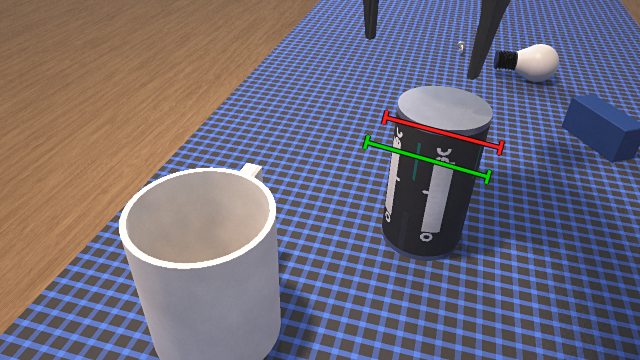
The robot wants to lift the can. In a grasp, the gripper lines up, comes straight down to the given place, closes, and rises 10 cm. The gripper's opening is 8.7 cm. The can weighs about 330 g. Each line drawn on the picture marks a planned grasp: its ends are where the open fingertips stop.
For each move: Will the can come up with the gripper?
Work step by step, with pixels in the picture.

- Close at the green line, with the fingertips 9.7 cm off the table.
Open fingertips: [366, 142] and [487, 176]
Way in: clear.
The fingers overlap it by 2.5 cm from their tips.
They meet a corner or a slope.
That's too steep for friction to hold.
Answer: No
